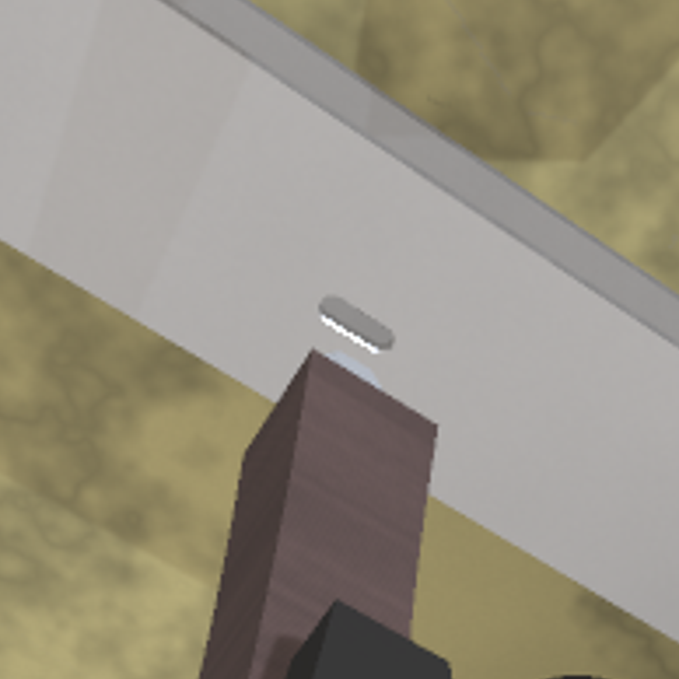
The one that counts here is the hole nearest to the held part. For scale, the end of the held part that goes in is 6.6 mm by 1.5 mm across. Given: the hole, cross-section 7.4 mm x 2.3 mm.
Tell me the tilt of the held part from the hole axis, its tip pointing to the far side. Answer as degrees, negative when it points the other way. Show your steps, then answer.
If it were straight, the held part would be seen about 25° from end-on
It's seen about 25° from end-on
Its tail end leans 25 - 25 = 0°
Answer: 0

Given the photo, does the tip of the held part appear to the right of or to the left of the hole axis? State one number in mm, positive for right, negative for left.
0.2

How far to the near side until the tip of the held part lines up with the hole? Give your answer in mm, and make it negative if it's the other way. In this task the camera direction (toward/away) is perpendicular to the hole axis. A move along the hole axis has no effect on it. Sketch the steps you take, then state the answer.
Tip at (353, 364), hole at (356, 324)
Gap along the axis ≈ 24.9 mm
Pushed straight in, it lands at (372, 243)
Its miss has a component of 82.9 px to the near side
Scale that way ≈ 10.54 px/mm
Offset = 82.9 / 10.54 = 7.9 mm
Answer: -7.9

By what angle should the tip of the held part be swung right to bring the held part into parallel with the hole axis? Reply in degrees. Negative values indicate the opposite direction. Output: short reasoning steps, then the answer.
Tip at (353, 364)
30 mm back along its center line: (320, 563)
If it were straight, that would be at (321, 563)
The difference has a component of 1.3 px left
At about 15.51 px/mm, that's 1.3 / 15.51 = 0.1 mm
Its tail end leans asin(0.1 / 30) = 0° that way
Answer: 0

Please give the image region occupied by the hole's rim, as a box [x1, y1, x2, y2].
[320, 297, 392, 351]

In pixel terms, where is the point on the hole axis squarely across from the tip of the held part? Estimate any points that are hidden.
(336, 452)
